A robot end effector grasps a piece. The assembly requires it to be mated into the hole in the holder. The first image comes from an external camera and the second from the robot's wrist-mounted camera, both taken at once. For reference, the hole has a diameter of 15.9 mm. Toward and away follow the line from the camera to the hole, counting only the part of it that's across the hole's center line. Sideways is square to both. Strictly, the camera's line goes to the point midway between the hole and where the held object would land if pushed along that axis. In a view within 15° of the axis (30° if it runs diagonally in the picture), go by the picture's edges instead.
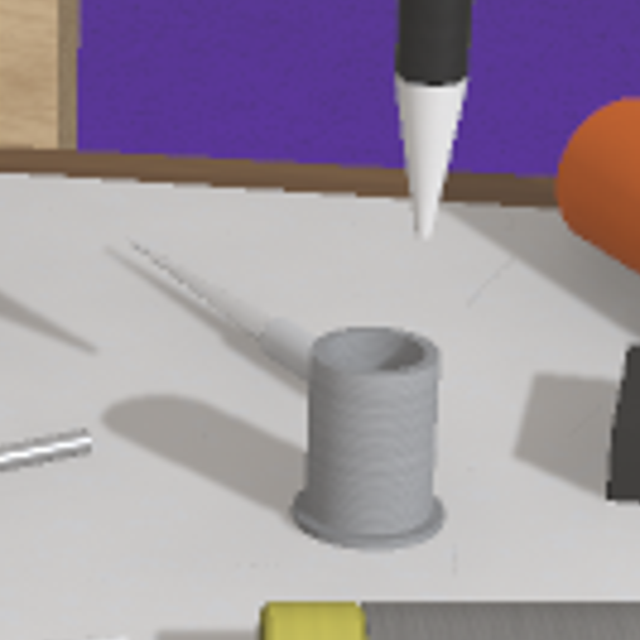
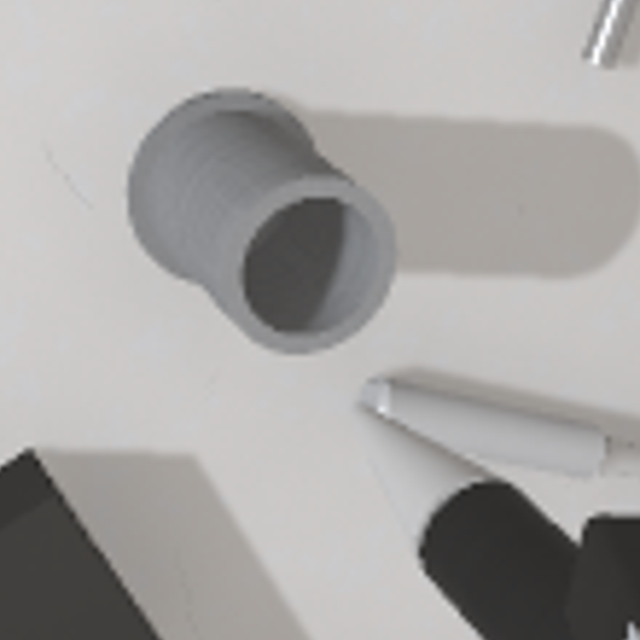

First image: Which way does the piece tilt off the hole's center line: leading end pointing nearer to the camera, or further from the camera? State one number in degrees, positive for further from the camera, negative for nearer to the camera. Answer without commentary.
-0.9

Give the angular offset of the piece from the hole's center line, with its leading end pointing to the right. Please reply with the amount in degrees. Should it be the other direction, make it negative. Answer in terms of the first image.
0.0

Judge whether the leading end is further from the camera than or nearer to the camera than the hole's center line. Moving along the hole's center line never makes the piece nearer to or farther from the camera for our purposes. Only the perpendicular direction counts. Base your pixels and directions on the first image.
Further

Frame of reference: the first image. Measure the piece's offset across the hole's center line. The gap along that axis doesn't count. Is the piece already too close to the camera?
No
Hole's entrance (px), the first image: (375, 351)
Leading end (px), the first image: (423, 236)
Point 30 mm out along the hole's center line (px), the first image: (383, 171)
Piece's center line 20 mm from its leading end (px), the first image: (429, 115)
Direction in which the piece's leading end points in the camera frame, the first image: [-0.01, 0.93, 0.37]
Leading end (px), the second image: (358, 413)
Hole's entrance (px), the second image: (311, 267)
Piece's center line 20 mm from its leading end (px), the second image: (443, 501)
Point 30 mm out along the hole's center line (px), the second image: (428, 374)
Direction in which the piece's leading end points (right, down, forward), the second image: [-0.27, -0.29, 0.92]
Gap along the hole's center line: 16.9 mm
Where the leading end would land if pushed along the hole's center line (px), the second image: (298, 350)
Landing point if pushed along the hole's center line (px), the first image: (418, 336)

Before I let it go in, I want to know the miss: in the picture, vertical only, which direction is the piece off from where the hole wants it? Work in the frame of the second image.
Down
